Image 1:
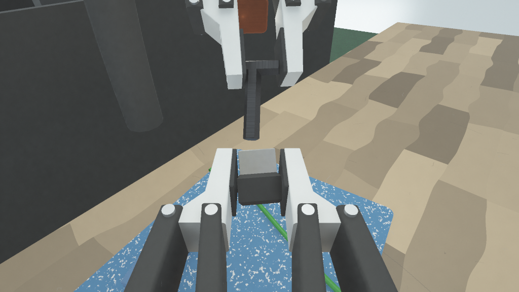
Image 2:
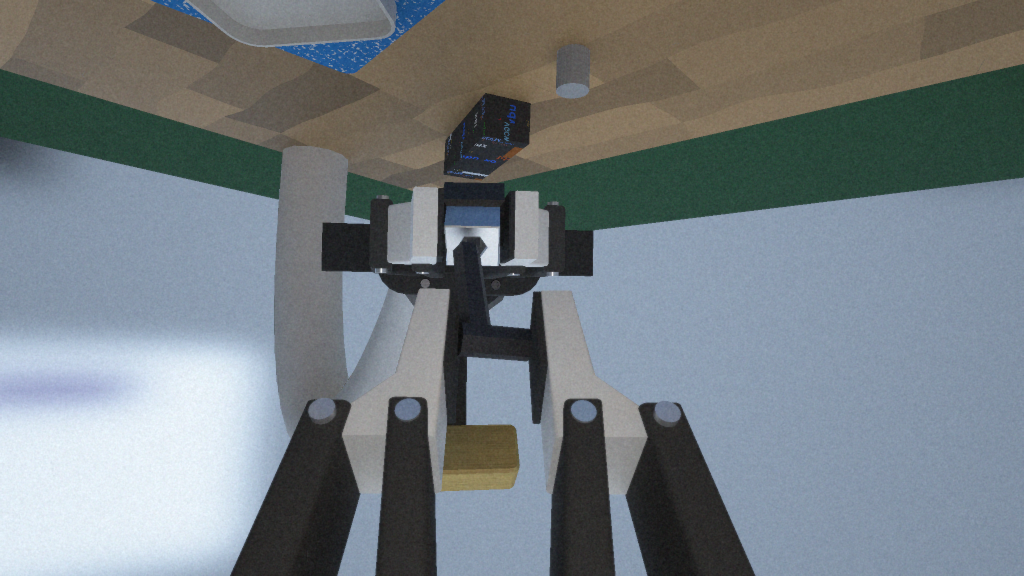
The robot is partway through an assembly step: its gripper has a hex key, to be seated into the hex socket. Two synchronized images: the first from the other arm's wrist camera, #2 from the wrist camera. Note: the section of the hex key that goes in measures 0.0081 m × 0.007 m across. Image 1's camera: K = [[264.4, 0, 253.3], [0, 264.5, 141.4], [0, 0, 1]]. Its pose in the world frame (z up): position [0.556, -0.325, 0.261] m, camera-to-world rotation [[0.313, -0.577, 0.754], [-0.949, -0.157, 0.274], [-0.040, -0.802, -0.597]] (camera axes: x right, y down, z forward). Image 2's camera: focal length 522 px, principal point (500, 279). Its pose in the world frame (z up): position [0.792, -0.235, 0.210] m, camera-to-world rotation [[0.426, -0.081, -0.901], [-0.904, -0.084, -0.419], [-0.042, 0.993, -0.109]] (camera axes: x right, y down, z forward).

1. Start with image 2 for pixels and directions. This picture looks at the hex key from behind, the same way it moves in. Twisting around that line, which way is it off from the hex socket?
Clockwise.
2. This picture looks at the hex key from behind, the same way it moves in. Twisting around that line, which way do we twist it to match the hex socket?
Counterclockwise.
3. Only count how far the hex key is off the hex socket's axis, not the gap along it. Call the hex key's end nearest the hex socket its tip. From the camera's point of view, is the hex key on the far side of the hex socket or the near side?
The near side
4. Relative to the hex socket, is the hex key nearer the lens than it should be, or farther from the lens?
Nearer
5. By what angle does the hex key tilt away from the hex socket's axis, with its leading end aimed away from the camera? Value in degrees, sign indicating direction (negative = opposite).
3
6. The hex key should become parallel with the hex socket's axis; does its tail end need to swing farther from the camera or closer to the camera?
farther
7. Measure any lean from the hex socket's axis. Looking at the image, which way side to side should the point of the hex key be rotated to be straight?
Right
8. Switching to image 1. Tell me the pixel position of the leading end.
(251, 139)
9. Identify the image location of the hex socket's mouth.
(255, 150)
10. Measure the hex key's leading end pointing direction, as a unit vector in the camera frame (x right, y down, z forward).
[-0.03, 0.99, -0.17]
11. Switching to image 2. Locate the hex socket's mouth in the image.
(472, 247)
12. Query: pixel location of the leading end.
(466, 251)
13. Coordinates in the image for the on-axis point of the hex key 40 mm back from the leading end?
(478, 350)
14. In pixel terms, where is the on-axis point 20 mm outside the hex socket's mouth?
(469, 292)
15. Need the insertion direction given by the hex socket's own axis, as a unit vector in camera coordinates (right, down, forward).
[-0.01, -0.66, 0.75]
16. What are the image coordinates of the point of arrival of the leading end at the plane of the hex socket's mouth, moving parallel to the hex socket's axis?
(467, 239)
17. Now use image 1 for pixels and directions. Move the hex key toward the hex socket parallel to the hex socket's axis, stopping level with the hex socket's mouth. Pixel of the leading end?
(251, 151)
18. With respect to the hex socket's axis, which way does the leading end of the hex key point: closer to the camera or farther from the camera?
closer
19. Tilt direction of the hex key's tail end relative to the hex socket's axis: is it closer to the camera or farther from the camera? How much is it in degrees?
farther, 3°
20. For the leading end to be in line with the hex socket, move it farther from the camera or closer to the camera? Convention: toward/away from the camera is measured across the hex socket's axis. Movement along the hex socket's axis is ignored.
closer
